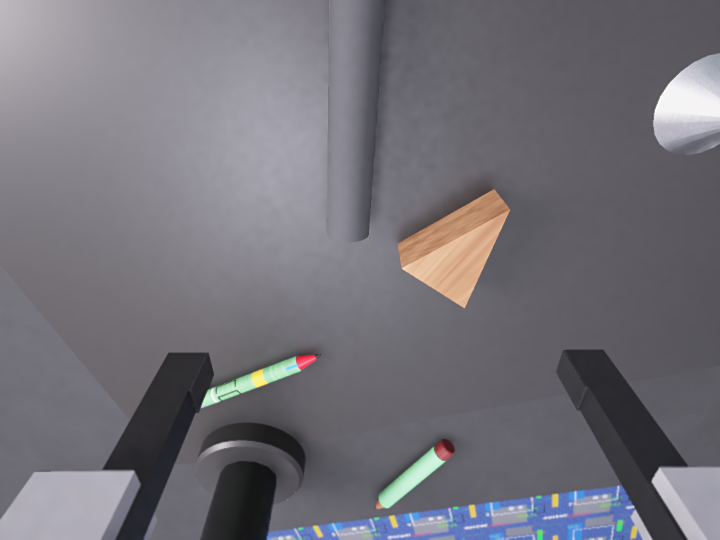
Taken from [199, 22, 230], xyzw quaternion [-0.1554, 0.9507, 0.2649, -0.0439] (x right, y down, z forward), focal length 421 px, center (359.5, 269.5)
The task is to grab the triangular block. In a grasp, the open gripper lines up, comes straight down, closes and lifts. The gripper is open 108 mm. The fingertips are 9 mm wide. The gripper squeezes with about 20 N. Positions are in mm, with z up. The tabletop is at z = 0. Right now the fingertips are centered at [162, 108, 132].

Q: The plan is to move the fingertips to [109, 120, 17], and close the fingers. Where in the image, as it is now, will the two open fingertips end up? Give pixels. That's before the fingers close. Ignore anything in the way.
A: [360, 260] and [547, 258]

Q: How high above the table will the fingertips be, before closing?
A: 17 mm

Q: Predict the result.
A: It's held firmly, and lifts cleanly.

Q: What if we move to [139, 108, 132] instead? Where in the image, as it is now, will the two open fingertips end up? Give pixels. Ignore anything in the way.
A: [285, 380] and [623, 378]

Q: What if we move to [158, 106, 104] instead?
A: [247, 308] and [541, 305]

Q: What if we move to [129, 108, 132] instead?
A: [315, 387] and [648, 385]

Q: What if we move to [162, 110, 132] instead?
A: [210, 368] and [555, 365]

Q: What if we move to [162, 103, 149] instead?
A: [196, 392] and [592, 390]

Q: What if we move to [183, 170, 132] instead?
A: [133, 467] and [420, 465]

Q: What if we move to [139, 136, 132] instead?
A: [265, 435] and [571, 433]

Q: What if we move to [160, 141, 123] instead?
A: [212, 409] and [504, 407]
